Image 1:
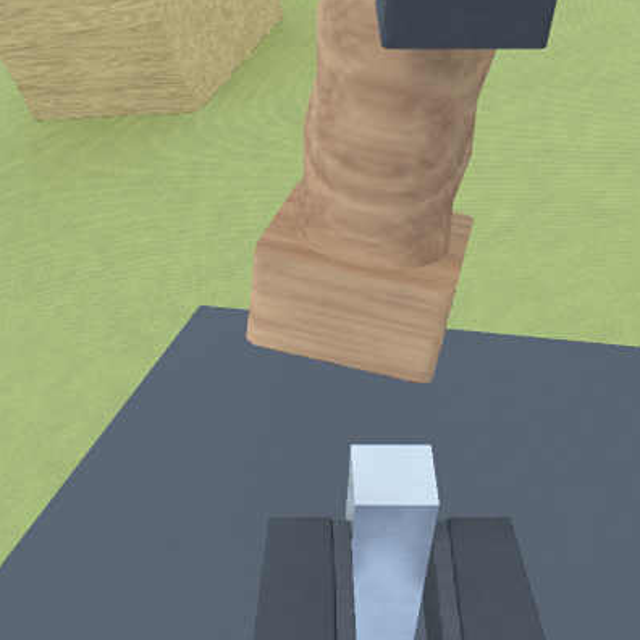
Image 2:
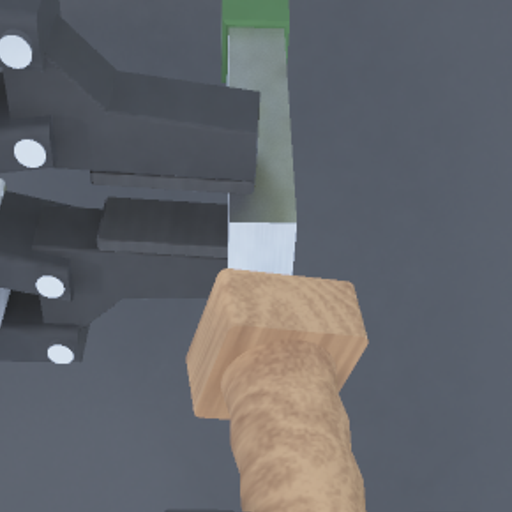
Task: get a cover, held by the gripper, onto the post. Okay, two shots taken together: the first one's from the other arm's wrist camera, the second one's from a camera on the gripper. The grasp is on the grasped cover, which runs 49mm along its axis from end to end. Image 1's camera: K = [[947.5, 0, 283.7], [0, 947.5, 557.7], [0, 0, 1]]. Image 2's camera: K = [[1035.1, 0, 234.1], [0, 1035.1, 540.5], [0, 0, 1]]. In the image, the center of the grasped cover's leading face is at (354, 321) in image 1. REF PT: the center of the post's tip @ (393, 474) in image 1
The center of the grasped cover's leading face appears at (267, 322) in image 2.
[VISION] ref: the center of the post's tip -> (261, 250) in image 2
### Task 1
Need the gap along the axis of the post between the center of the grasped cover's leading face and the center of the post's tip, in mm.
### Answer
22.4 mm
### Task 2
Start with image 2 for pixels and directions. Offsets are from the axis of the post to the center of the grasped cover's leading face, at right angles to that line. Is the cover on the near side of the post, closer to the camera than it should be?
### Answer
Yes
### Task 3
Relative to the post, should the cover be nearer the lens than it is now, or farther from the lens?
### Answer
Farther
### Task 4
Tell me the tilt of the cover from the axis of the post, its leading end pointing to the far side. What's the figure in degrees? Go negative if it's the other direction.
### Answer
-7
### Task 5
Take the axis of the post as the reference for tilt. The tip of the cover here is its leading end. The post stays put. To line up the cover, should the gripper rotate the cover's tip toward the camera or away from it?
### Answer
Rotate the tip 7° away from the camera.
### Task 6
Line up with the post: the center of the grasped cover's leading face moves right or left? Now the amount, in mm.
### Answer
left, 0.4 mm
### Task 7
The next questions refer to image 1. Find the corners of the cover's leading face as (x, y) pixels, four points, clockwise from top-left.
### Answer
(289, 264), (453, 300), (430, 388), (242, 344)
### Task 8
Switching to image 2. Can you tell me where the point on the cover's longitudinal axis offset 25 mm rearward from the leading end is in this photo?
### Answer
(299, 480)
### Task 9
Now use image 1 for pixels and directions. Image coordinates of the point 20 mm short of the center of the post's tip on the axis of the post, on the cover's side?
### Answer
(411, 340)
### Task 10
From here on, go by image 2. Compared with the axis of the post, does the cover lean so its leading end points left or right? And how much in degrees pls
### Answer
left, 7 deg
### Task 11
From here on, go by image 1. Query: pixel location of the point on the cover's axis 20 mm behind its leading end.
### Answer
(391, 116)
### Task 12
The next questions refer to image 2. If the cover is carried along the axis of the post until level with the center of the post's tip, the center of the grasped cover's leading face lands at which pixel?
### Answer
(263, 216)
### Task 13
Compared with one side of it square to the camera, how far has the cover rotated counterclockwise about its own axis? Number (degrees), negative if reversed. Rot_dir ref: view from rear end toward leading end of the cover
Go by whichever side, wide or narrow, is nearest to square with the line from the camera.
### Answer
-26
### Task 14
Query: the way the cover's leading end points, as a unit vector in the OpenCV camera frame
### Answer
[-0.14, -0.87, 0.48]
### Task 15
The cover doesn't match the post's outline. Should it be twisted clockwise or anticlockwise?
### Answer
anticlockwise
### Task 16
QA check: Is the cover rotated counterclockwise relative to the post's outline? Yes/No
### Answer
No
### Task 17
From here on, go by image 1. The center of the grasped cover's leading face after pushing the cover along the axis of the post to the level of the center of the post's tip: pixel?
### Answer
(343, 474)
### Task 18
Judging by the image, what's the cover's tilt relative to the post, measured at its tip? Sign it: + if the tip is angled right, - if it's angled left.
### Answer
-5°
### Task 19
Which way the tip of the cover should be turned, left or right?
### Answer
It should be turned to the right.
